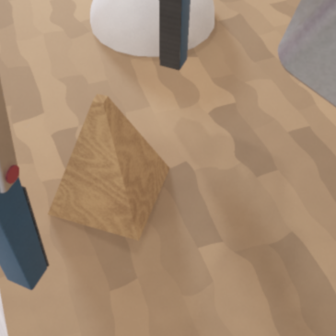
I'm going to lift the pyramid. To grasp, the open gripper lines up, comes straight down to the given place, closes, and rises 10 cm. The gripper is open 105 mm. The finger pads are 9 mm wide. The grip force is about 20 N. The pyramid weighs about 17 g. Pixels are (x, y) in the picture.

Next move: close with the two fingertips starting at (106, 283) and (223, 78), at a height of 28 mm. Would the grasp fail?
Yes
